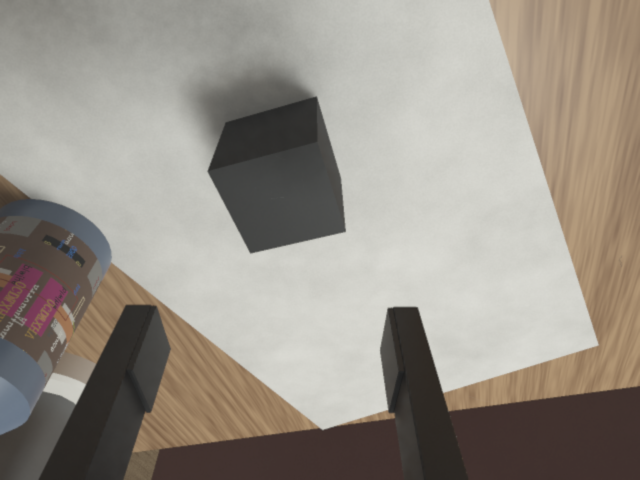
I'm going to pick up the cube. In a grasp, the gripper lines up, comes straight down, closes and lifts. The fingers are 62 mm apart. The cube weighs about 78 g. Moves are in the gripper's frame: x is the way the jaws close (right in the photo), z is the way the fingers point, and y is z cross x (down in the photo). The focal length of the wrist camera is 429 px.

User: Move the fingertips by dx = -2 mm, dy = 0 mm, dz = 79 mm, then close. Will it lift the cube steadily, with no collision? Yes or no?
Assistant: Yes

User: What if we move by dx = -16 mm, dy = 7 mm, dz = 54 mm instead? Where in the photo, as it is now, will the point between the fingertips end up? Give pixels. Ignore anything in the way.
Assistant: [245, 228]

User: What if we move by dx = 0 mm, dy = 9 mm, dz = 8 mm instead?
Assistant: [277, 326]
